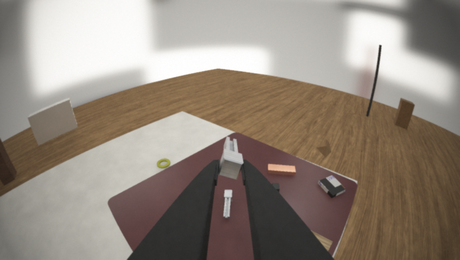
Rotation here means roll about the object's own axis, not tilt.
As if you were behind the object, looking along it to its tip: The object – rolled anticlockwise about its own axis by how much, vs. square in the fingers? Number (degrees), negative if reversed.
-18.3
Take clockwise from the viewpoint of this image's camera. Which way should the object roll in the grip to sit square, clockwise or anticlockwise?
Anticlockwise
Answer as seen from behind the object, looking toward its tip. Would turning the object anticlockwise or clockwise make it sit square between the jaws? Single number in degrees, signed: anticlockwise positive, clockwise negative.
18.3
